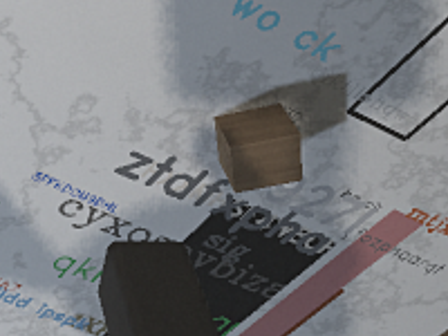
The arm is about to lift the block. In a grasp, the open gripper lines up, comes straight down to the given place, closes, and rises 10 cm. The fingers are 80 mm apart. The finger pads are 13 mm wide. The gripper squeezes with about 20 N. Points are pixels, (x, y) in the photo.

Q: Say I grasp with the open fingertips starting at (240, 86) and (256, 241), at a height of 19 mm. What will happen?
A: The fingers miss it, and close on air.
